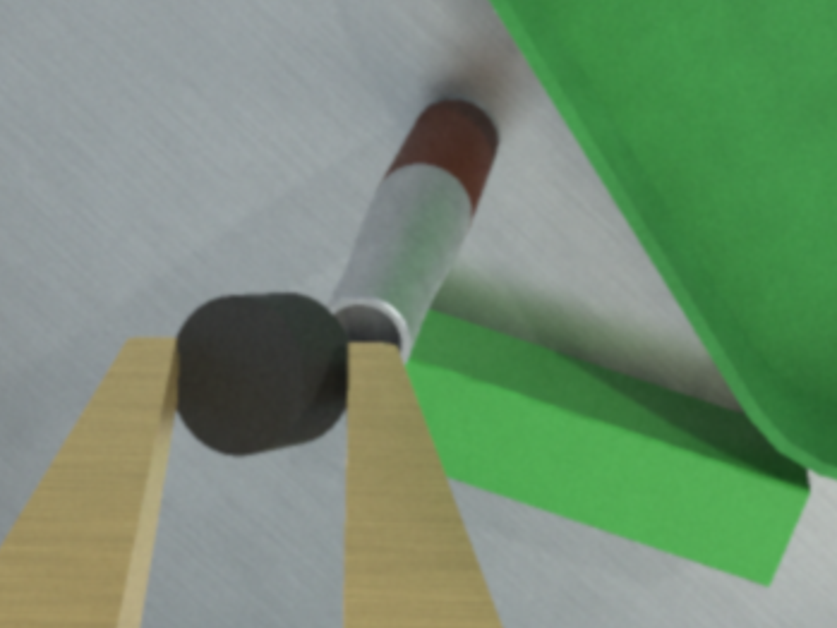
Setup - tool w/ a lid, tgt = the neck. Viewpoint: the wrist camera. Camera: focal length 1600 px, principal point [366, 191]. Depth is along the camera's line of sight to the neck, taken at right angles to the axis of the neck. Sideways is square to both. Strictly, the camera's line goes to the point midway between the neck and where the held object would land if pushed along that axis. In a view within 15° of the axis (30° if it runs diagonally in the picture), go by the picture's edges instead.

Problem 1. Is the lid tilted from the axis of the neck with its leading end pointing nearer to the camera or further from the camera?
Further

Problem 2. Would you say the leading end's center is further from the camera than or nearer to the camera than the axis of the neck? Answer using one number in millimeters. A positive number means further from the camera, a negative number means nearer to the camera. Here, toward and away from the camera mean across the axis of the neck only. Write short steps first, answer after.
Leading end at [289, 368], neck at [361, 341]
Gap along the axis ≈ 25.1 mm
Pushed straight on, it lands at [331, 291]
Its miss has a component of 31.7 px nearer to the camera
Scale that way ≈ 6.69 px/mm
Offset = 31.7 / 6.69 = 4.7 mm
=> -4.7

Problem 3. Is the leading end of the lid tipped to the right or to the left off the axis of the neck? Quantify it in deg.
Right, 25 degrees

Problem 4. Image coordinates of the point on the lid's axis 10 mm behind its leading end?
[243, 374]

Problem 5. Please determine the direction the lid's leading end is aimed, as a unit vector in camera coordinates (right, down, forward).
[0.48, 0.03, 0.88]

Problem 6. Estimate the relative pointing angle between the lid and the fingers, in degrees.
41 degrees

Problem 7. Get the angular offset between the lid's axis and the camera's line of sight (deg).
32 degrees

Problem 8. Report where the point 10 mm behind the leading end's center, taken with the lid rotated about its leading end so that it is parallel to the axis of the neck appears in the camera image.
[269, 404]
